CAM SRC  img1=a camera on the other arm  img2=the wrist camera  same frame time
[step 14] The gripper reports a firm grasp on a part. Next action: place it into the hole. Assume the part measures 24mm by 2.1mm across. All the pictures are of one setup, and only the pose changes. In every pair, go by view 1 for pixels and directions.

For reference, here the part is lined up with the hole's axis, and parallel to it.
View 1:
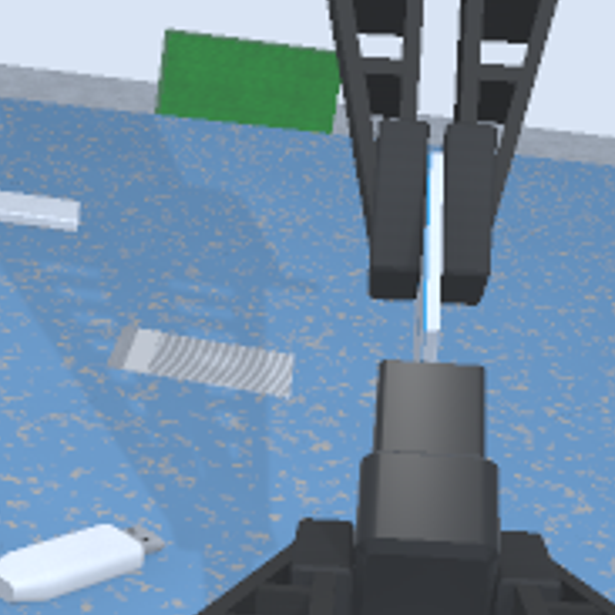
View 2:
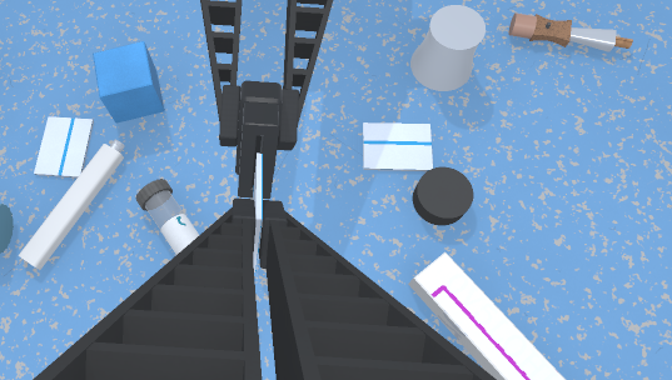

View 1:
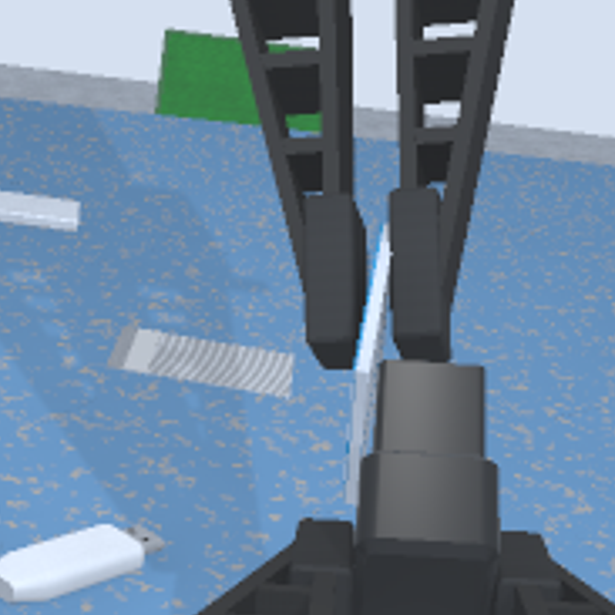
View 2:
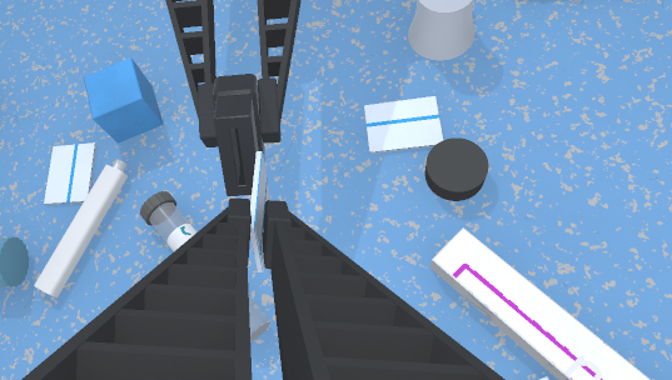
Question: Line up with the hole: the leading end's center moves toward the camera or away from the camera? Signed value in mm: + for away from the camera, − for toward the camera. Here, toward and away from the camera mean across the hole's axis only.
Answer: -4.5
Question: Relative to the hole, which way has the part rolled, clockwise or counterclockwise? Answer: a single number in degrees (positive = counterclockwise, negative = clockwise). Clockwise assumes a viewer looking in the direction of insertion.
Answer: 1
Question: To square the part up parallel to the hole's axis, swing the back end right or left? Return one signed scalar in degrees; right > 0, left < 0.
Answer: -4
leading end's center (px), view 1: [355, 441]
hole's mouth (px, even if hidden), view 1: [422, 449]

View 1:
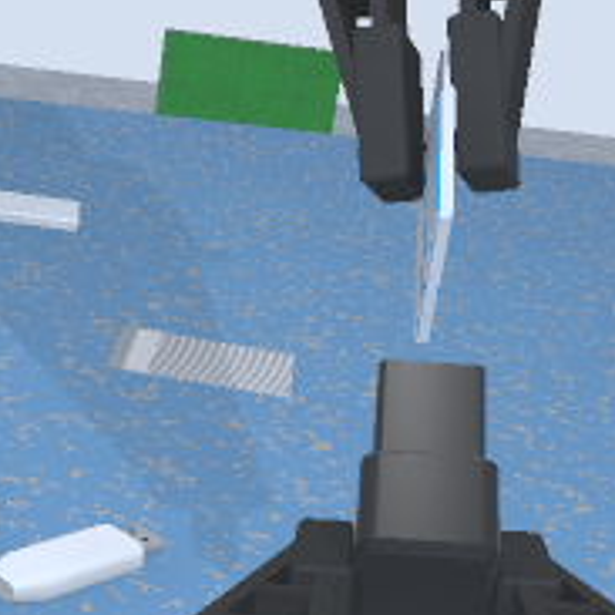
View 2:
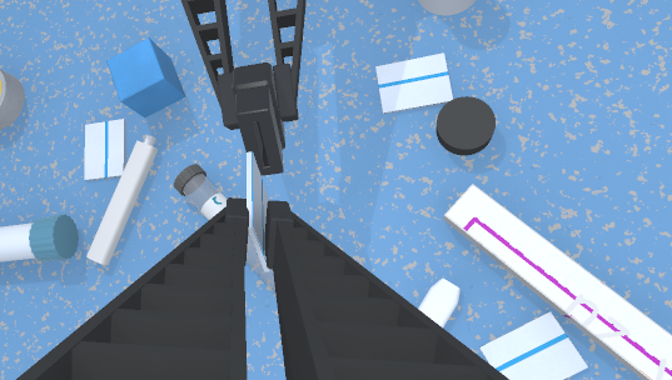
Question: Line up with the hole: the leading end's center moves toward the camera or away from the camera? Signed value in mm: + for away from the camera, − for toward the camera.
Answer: 6.9
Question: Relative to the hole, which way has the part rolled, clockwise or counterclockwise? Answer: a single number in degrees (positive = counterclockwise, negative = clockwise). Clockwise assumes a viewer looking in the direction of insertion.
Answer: 3
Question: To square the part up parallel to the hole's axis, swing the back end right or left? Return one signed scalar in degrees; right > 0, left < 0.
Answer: 0
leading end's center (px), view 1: [431, 283]
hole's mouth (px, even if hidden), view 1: [422, 449]
